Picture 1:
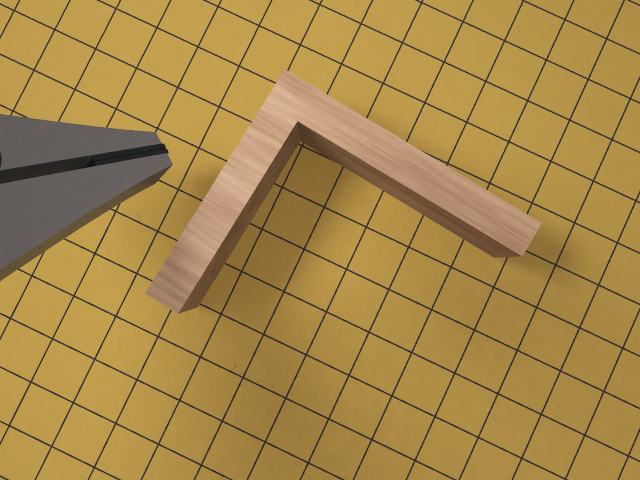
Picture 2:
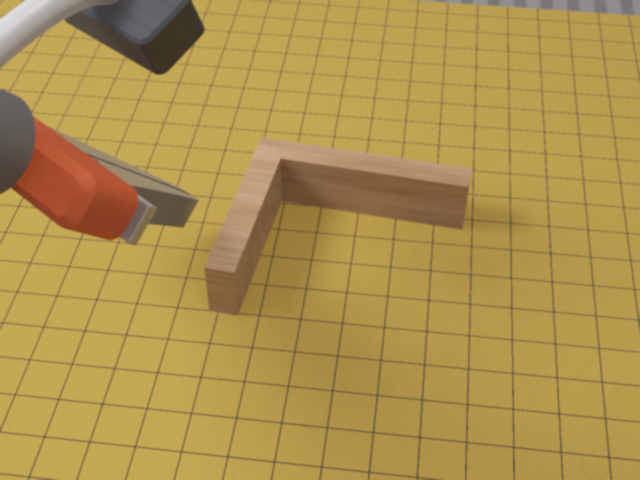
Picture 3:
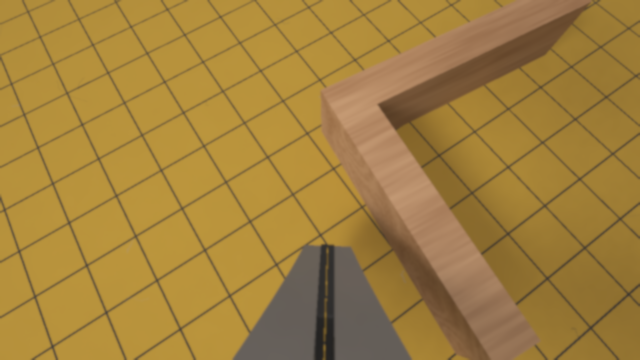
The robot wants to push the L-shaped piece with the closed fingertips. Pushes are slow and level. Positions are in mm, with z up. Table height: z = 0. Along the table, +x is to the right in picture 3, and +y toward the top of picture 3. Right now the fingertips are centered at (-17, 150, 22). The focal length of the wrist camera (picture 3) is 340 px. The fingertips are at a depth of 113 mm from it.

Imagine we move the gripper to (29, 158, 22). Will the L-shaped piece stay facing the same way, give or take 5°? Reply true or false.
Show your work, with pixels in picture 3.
The push goes from (327, 264) to (461, 240).
In picture 3, it goes mostly right.
The center of mass is at (436, 131). Projected to the push's height, it's at (441, 123).
The push's line passes below the center of mass.
Pushing right, below the center of mass, turns it counterclockwise.
Answer: false

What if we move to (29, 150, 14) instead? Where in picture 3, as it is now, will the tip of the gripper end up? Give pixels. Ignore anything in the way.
(456, 267)

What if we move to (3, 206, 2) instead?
(370, 139)

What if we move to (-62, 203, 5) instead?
(222, 144)

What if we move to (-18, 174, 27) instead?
(323, 191)
